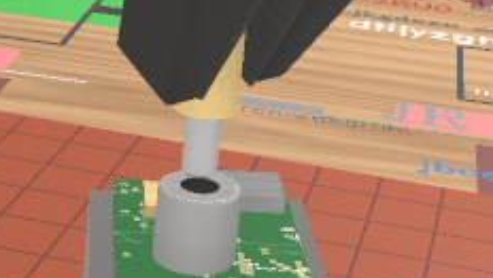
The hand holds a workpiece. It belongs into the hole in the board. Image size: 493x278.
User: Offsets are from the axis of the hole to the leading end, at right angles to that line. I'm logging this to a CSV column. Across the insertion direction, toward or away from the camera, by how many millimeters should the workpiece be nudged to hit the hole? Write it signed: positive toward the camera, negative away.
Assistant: 1.4

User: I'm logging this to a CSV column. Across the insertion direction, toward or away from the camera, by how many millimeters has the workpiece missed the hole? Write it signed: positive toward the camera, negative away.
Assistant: -1.4

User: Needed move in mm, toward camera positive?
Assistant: 1.4 mm
